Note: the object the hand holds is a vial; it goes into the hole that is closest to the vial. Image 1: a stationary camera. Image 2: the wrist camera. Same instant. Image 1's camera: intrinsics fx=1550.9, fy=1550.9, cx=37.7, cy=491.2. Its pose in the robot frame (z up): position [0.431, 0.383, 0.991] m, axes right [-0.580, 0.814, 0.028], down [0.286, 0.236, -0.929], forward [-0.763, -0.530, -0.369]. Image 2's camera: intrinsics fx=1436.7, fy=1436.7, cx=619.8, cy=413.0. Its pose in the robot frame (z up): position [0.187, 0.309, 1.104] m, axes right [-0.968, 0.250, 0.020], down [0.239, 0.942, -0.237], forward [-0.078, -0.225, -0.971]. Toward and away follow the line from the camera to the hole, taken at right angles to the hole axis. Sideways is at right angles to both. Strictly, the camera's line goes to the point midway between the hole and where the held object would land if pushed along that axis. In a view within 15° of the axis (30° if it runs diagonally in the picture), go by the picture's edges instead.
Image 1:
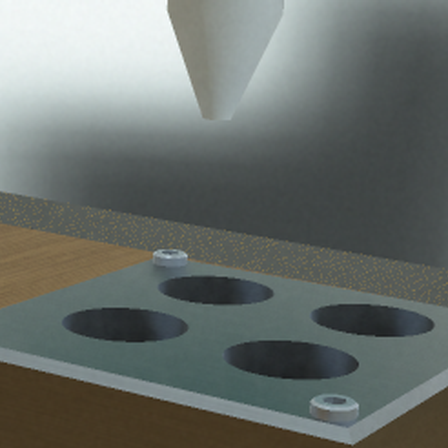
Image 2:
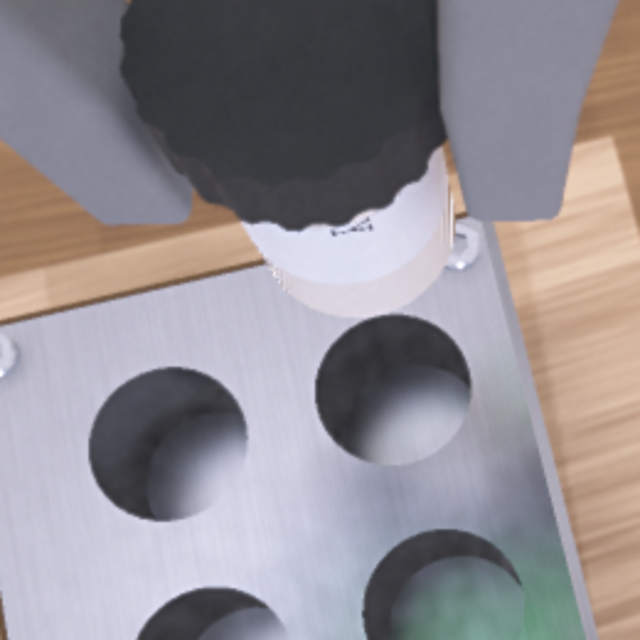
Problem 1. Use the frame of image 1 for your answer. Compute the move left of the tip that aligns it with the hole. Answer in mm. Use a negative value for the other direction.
-1.8
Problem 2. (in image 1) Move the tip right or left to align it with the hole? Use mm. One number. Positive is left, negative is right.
-1.8
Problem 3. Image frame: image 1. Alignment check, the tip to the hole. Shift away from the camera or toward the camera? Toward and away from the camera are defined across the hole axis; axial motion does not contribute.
toward
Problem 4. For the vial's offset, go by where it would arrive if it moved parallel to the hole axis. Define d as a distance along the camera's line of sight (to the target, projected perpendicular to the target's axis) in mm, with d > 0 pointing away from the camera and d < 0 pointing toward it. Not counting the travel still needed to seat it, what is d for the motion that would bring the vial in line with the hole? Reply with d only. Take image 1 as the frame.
-4.8
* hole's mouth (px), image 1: [215, 290]
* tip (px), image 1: [216, 118]
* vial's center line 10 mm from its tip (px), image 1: [221, 57]
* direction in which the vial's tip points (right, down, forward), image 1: [-0.04, 0.93, 0.36]
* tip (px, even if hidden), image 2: [380, 282]
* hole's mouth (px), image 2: [393, 388]
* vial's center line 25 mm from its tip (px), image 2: [346, 194]
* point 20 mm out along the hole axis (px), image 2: [369, 344]
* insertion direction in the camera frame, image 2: [-0.02, 0.24, 0.97]
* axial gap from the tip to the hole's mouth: 28.3 mm
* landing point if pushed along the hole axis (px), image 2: [411, 354]
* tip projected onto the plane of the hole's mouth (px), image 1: [205, 282]
